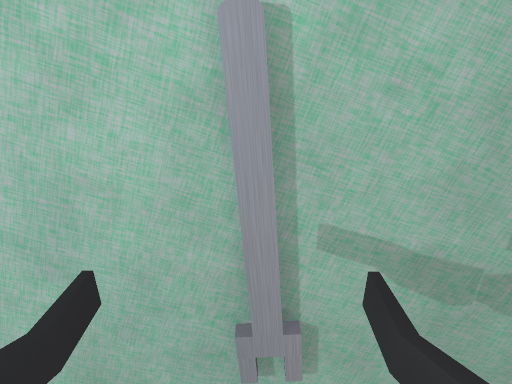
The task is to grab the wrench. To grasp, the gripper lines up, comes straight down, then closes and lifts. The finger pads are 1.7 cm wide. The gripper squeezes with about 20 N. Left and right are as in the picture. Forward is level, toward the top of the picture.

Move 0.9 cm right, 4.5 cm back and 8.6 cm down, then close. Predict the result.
It's held firmly, and lifts cleanly.

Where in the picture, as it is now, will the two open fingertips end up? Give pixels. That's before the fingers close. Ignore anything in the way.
(179, 254) and (331, 254)
